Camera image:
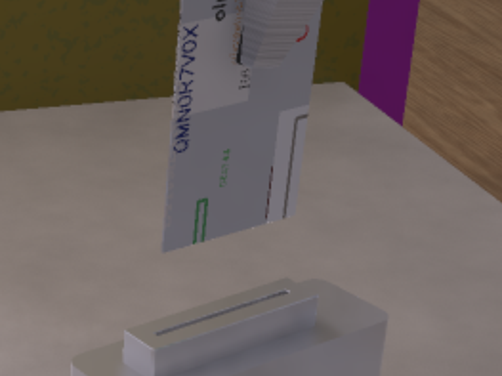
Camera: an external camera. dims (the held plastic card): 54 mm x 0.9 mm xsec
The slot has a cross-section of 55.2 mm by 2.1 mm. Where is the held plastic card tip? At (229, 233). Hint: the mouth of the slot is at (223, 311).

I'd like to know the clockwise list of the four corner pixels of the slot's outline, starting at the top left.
(154, 332), (284, 289), (289, 292), (158, 335)

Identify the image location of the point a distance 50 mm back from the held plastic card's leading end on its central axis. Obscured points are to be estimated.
(245, 83)

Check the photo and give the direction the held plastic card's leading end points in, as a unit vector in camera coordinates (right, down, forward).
[0.02, 0.87, 0.50]

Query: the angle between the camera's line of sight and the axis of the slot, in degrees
62°

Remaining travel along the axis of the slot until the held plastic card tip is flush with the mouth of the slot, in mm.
28.1 mm

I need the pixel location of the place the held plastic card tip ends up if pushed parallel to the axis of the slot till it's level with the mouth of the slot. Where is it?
(223, 311)
